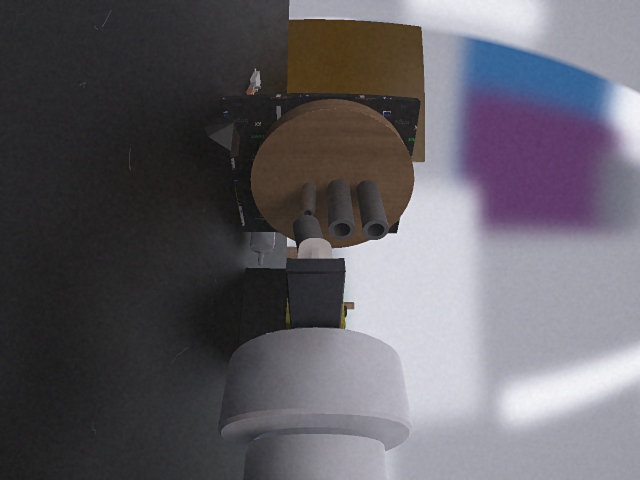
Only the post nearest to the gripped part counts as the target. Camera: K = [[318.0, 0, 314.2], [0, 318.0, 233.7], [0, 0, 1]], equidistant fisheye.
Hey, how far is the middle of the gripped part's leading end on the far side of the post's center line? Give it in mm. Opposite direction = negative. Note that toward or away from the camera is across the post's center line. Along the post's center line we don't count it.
-1
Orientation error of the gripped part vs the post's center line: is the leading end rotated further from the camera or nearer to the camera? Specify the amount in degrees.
0.0°
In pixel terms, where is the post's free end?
[307, 213]
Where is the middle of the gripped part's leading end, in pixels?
[305, 225]
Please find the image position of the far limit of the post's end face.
[307, 218]
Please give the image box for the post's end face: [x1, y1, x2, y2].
[301, 208, 313, 218]
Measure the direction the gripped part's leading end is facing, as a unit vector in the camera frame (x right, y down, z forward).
[-0.18, -0.65, 0.74]
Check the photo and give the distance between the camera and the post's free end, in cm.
19.6 cm
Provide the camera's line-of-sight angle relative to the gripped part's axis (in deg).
40.7
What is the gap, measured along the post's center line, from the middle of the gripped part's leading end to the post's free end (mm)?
12
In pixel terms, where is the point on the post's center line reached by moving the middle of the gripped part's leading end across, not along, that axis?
[307, 226]
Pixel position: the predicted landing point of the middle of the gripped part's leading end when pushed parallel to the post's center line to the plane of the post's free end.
[306, 212]
